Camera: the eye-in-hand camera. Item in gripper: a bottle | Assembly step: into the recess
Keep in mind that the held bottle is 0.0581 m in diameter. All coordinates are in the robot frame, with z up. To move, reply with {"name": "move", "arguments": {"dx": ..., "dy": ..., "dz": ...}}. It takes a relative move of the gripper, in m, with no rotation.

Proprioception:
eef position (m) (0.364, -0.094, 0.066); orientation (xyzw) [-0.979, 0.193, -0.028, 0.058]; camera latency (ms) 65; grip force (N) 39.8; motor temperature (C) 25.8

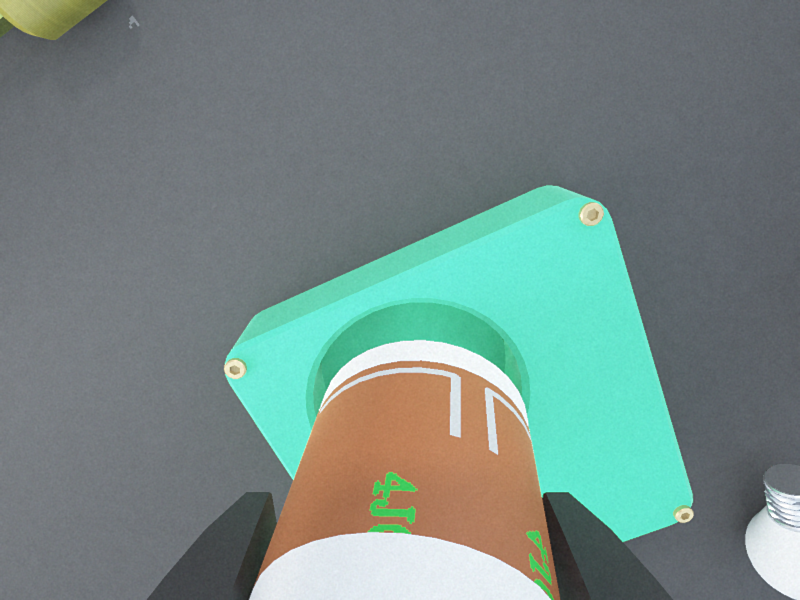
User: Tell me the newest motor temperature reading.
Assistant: 25.8 C
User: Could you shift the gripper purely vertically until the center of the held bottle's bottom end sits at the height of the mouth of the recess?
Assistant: {"name": "move", "arguments": {"dx": 0.000, "dy": 0.000, "dz": -0.008}}
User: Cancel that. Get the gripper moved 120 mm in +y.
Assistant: {"name": "move", "arguments": {"dx": 0.000, "dy": 0.120, "dz": 0.000}}
